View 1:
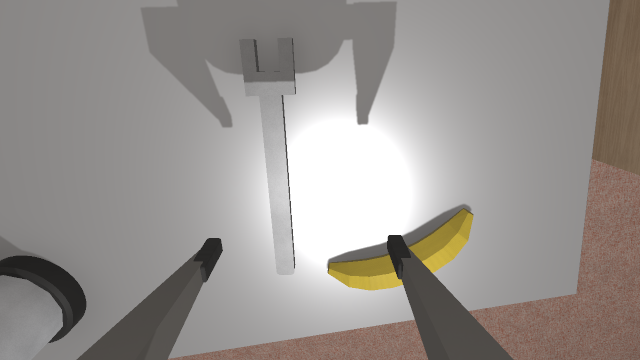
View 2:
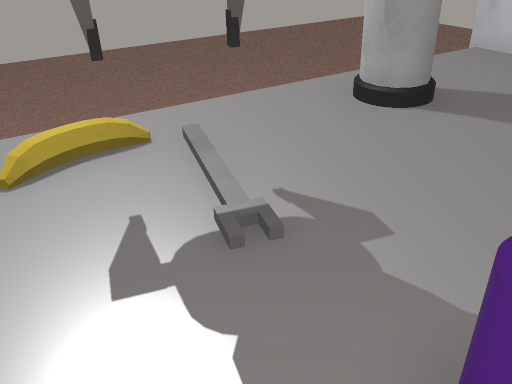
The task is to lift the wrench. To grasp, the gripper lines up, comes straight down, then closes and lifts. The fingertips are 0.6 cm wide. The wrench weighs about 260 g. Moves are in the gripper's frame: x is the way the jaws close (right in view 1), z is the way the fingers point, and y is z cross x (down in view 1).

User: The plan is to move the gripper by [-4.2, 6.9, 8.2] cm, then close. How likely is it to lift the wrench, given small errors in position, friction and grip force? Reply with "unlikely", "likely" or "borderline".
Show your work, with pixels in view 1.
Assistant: Open fingertips: [213, 260] and [313, 259]
Their height above the table: 1.5 cm
Way in: clear.
Between the pads: nothing. They close 0.6 cm short of it.
Answer: unlikely

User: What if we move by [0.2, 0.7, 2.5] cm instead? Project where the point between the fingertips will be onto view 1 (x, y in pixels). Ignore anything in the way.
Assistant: [309, 230]

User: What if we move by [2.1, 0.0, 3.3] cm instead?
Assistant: [340, 213]

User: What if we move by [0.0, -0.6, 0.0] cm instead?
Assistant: [303, 233]

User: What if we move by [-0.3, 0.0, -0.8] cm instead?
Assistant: [298, 252]

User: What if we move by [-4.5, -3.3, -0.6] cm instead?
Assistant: [205, 190]

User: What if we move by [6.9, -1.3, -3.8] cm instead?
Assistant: [476, 264]

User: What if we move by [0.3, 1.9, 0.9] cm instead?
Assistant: [311, 262]

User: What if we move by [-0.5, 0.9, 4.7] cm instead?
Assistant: [301, 216]
